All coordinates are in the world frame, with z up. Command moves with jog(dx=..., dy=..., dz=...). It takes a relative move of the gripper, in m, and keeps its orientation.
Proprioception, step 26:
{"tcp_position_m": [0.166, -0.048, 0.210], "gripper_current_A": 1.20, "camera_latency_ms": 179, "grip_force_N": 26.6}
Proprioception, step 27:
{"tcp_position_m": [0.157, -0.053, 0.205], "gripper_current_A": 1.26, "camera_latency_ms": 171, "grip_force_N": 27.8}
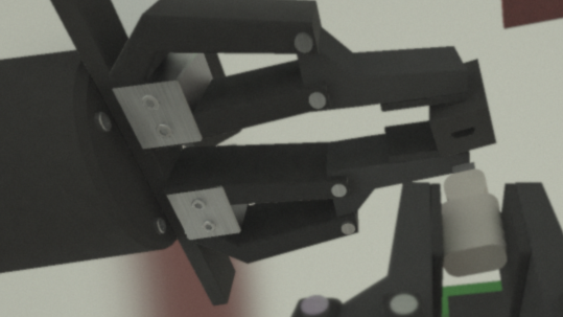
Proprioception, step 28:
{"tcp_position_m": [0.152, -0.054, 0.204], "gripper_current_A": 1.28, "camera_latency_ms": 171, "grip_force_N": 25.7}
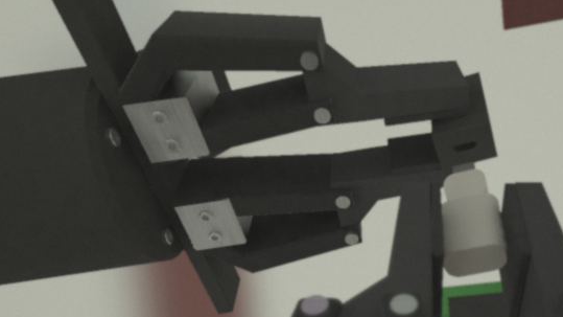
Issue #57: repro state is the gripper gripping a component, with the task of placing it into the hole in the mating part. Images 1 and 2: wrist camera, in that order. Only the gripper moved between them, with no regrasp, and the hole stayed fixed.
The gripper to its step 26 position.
jog(dx=0.014, dy=0.006, dz=0.006)
